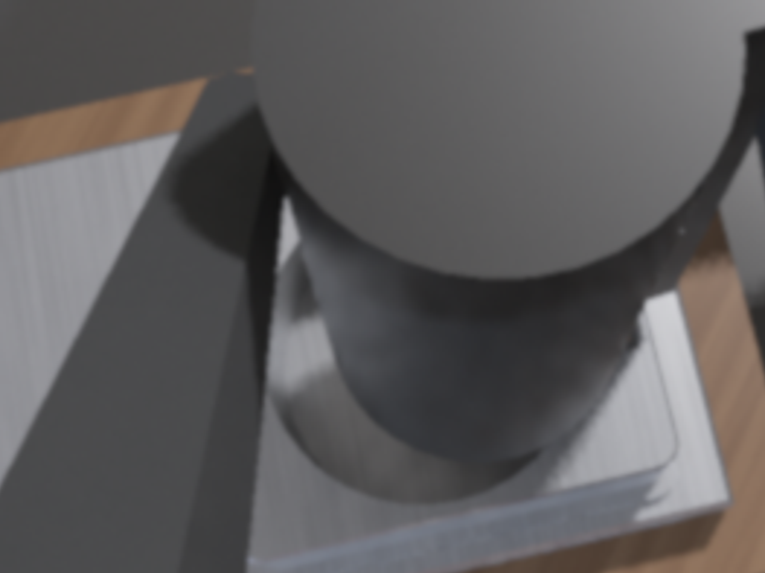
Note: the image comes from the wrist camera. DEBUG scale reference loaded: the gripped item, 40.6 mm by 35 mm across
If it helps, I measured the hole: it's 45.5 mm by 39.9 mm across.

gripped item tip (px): (476, 313)
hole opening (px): (423, 338)
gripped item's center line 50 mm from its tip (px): (486, 191)
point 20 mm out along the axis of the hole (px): (412, 310)
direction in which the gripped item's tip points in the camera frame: [-0.04, 0.32, 0.95]
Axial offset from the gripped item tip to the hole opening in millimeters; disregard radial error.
Unclear when looking along the axis: roughly 0 to 11 mm. A side view would settle it.
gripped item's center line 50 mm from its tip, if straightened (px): (457, 220)
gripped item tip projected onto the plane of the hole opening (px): (478, 324)
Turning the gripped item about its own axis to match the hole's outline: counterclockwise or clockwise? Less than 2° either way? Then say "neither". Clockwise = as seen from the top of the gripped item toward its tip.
clockwise
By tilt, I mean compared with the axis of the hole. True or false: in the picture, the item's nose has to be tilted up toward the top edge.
True
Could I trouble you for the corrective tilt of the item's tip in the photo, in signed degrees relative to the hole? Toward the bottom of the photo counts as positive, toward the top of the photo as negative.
-3.1°
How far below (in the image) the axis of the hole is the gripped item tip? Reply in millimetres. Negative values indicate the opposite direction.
-1.7
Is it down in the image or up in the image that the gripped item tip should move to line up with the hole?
down
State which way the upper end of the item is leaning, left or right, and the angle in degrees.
Right, 3.0 degrees
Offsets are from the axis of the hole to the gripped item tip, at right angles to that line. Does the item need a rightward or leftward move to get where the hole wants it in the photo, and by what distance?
Leftward, 6.7 mm
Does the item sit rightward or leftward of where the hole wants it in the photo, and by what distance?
Rightward, 6.7 mm
